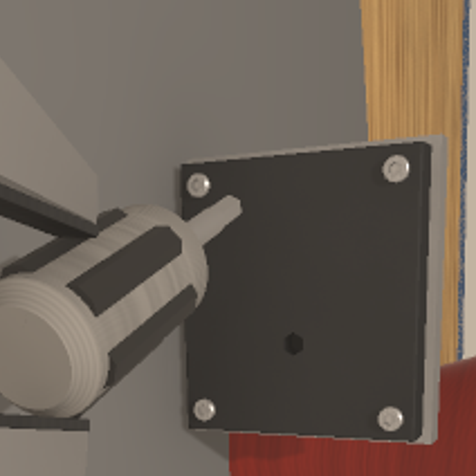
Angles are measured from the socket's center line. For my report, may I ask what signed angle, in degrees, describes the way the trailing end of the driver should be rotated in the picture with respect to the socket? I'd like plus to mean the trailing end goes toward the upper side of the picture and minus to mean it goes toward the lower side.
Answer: +17°

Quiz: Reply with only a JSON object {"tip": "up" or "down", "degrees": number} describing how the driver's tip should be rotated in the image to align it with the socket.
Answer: {"tip": "down", "degrees": 17}

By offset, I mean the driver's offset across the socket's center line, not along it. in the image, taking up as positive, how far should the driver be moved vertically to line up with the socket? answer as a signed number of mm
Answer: -31.4 mm
